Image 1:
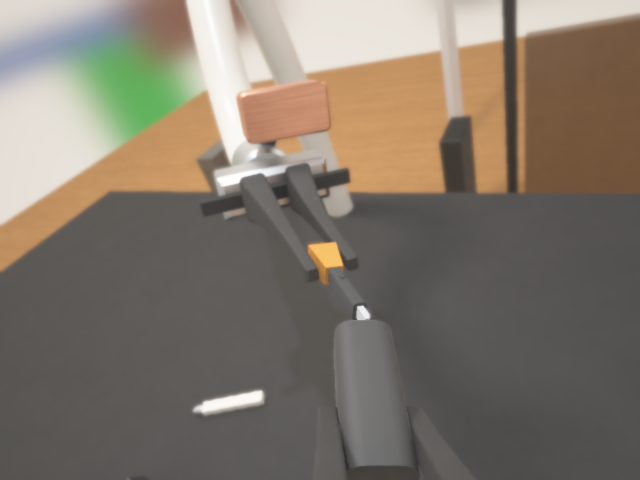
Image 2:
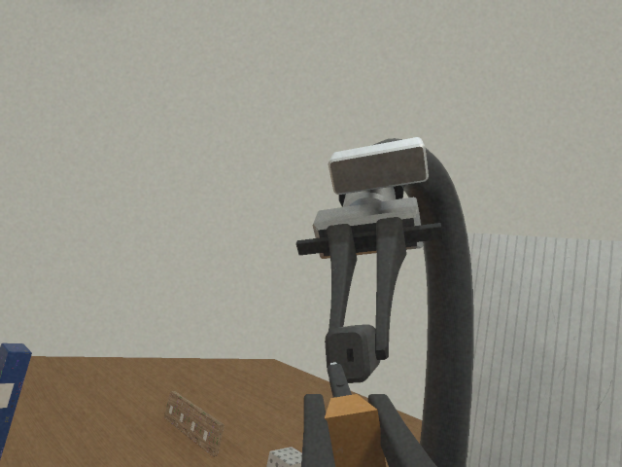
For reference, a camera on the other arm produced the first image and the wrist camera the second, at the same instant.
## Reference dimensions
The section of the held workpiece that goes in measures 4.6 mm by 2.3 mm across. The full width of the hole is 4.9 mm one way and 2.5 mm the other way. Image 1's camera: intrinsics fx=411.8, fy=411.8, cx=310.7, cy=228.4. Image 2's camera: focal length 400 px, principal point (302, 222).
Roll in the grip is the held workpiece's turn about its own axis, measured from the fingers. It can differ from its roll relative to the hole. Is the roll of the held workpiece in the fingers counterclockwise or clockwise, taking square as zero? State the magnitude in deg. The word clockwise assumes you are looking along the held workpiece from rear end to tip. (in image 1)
counterclockwise, 9.4°
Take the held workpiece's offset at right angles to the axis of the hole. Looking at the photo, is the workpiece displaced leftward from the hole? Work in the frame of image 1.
No
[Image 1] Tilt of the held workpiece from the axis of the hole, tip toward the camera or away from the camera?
toward
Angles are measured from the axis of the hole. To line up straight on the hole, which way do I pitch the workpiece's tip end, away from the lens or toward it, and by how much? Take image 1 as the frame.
Away from the lens, 10.8°
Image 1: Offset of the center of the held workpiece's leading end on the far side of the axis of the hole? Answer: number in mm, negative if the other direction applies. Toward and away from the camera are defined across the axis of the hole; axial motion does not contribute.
3.9
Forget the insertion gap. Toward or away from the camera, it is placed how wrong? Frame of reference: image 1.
Too far away from the camera
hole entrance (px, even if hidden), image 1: (356, 338)
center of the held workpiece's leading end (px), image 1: (367, 322)
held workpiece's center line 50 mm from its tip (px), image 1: (322, 258)
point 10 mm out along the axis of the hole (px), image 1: (353, 314)
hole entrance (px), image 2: (350, 355)
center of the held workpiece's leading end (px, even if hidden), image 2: (333, 367)
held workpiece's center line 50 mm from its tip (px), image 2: (354, 439)
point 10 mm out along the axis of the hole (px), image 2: (345, 358)
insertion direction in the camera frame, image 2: [0.28, 0.21, 0.94]
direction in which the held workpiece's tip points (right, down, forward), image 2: [-0.02, 0.02, 1.00]
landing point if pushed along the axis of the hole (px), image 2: (338, 364)
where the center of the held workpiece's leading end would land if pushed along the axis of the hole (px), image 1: (370, 345)
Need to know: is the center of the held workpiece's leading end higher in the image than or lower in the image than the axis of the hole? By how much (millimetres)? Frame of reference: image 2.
lower, 3.5 mm
